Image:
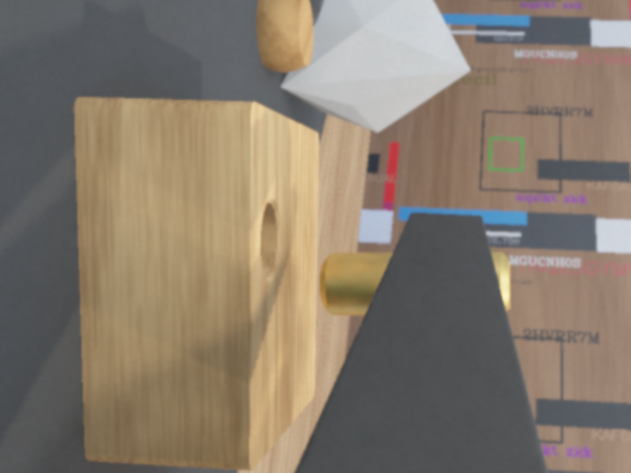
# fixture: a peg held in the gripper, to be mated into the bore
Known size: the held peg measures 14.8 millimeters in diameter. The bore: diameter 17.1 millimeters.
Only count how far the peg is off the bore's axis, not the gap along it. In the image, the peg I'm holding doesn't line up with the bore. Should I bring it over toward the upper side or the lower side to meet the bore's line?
upper
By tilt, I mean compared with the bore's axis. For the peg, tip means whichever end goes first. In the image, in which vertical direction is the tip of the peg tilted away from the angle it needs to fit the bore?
Down
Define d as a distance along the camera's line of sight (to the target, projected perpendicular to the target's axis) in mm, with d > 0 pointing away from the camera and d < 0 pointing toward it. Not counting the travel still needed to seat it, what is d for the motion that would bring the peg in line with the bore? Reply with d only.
-6.3
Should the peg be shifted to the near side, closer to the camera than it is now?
Yes
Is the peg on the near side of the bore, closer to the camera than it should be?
No
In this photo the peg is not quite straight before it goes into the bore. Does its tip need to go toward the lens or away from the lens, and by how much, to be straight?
Toward the lens, 4°
